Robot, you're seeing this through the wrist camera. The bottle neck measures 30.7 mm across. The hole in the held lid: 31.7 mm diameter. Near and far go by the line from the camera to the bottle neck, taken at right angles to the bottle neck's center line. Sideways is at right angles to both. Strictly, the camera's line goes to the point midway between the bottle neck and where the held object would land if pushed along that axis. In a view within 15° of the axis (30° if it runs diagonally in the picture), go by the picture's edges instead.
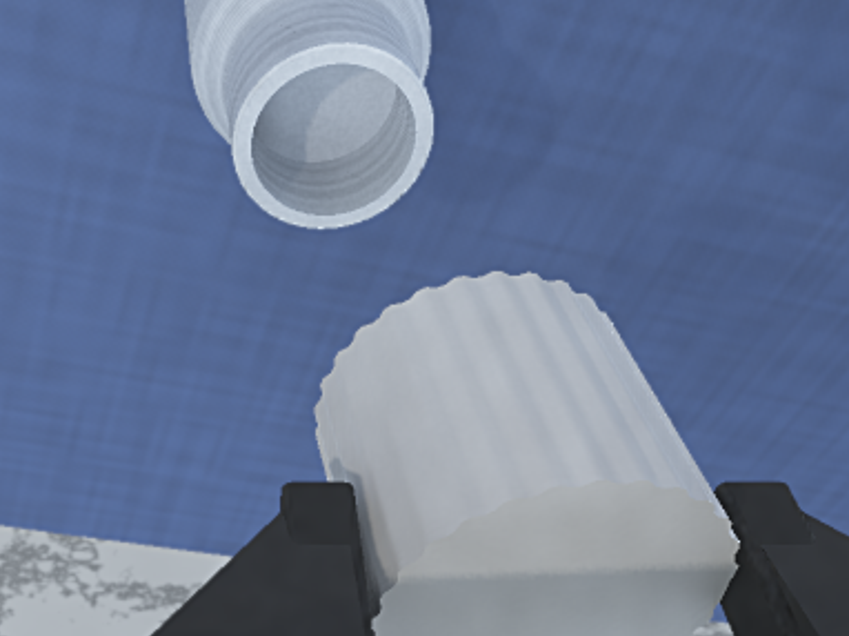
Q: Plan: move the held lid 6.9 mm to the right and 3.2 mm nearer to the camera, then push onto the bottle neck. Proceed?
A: Not yet. That move goes the wrong way. Swing the held lid's tail end 3° to the left, pivoting on its leading end. Move the held lid 6.9 mm to the left and 3.2 mm nearer to the camera. Then guide it straight on.
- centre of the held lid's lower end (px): x=465, y=399
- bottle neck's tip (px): x=333, y=143
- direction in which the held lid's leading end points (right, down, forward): [-0.11, -0.71, 0.70]
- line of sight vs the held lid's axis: 46°
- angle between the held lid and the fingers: 6°
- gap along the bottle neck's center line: 58.4 mm
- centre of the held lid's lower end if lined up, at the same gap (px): x=401, y=397
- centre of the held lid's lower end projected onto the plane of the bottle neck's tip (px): x=382, y=145
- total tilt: 3°
